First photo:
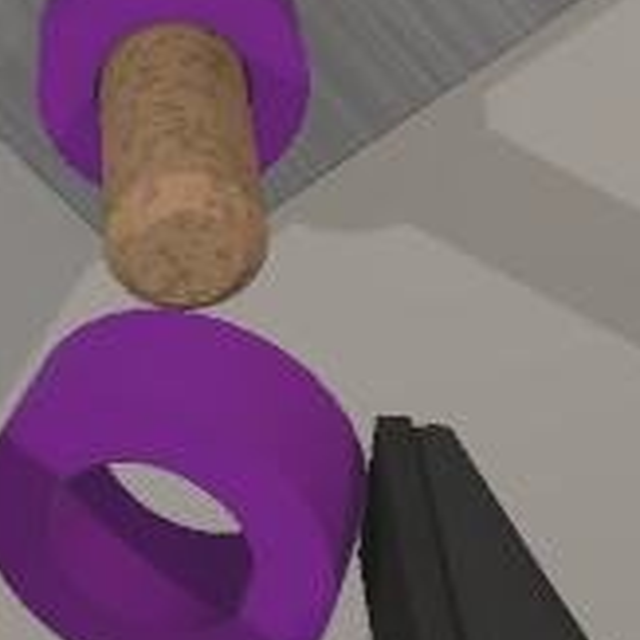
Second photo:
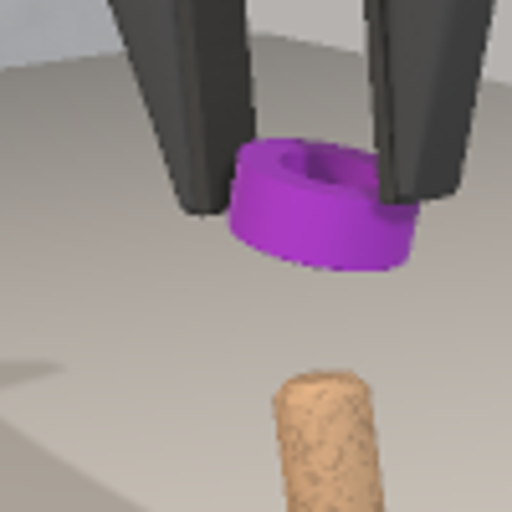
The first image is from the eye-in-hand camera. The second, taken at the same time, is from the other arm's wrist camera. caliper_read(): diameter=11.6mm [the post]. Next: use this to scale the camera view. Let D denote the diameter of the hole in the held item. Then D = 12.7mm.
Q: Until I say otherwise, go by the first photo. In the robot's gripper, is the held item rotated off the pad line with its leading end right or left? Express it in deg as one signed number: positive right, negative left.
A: 20

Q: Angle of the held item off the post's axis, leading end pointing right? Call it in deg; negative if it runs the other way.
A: 20

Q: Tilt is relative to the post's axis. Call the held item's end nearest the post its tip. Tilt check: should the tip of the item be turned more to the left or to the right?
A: left

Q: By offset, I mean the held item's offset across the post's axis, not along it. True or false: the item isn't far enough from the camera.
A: False

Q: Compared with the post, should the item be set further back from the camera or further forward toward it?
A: Further forward

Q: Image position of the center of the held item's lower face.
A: (195, 452)

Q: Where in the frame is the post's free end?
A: (187, 259)

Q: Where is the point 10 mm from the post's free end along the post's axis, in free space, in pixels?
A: (195, 350)

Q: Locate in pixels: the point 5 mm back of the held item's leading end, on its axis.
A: (170, 505)

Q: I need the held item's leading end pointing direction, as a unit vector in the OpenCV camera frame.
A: [0.35, -0.47, 0.81]

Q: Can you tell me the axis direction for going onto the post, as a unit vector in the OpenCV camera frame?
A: [0.00, -0.50, 0.86]

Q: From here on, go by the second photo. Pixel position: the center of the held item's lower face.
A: (318, 240)

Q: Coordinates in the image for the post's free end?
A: (319, 377)

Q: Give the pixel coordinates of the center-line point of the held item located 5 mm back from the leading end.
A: (325, 199)

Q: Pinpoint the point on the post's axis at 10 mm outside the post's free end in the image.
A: (308, 293)

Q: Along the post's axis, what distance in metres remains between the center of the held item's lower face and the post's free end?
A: 0.0157 m

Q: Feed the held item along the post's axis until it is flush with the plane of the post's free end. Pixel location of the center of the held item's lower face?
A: (334, 370)

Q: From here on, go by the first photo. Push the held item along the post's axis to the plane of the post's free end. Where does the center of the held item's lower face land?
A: (183, 299)

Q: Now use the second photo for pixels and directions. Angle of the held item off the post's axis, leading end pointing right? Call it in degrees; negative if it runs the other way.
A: -17
